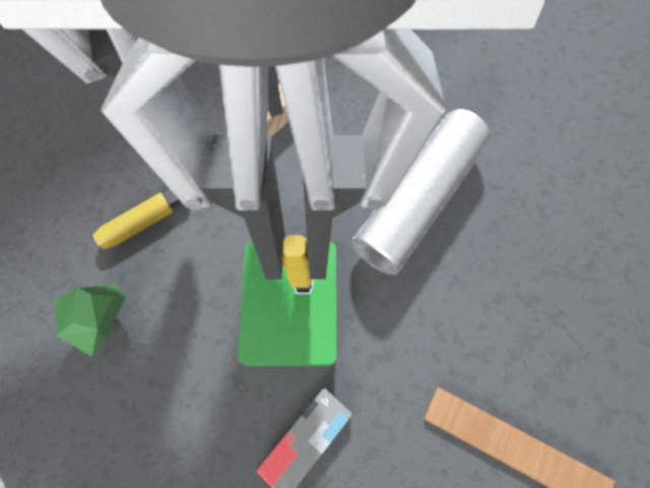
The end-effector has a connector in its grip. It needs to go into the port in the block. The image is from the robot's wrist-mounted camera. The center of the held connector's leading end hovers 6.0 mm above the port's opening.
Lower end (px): [302, 282]
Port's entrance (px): [303, 285]
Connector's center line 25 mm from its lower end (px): [299, 267]
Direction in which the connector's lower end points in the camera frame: [0.00, 0.34, 0.94]
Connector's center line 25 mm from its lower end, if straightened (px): [299, 267]
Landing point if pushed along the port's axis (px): [303, 285]

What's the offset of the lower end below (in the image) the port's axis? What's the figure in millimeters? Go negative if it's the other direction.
0
